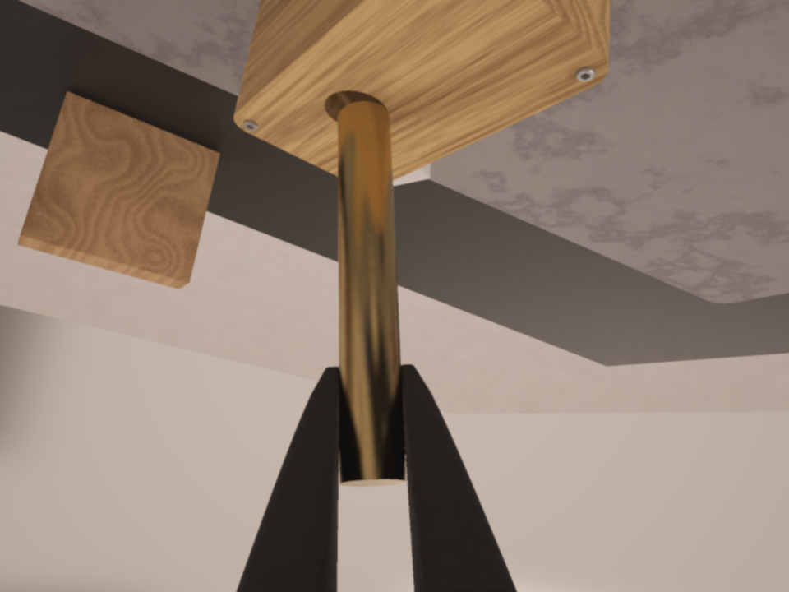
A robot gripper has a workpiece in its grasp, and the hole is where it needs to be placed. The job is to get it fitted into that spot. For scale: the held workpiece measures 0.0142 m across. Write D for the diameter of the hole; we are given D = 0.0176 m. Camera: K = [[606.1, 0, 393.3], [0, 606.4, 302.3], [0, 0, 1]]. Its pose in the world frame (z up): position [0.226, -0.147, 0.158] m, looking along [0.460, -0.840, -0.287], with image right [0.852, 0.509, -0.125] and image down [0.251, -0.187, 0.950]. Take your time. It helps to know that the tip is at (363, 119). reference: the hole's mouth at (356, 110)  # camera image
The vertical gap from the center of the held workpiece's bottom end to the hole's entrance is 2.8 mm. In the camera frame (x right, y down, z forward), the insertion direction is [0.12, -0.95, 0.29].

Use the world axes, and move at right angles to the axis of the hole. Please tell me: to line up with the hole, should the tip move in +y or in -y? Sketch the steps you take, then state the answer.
Move right ≈ -2.4 mm, along [0.92, 0.38, 0.00]
Move away from the camera ≈ 1.1 mm, along [0.38, -0.92, 0.00]
y: -2.4 × 0.38 + 1.1 × -0.92 = -1.9 mm
=> -y

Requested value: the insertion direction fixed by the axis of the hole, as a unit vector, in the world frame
[0.00, 0.00, -1.00]

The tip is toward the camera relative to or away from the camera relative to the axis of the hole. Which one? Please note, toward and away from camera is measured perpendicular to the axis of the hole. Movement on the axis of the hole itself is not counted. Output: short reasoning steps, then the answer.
Tip at (363, 119), hole at (356, 110)
Gap along the axis ≈ 2.8 mm
Pushed straight in, it lands at (365, 110)
Its miss has a component of 2.4 px toward the camera
Scale that way ≈ 2.12 px/mm
Offset = 2.4 / 2.12 = 1.1 mm
=> Toward

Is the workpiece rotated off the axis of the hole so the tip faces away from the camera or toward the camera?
Away

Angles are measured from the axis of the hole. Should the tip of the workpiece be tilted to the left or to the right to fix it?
The tip should be tilted to the right.

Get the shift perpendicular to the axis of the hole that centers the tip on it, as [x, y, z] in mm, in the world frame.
[-1.8, -2.0, 0.0]

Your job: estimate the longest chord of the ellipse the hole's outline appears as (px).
65 px

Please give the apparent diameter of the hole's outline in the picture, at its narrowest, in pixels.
37 px

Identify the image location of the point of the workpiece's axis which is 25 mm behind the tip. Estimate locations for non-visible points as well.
(365, 198)

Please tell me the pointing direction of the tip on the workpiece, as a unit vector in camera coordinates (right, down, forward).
[-0.04, -0.93, 0.37]

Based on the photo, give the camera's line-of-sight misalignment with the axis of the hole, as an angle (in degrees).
57 degrees
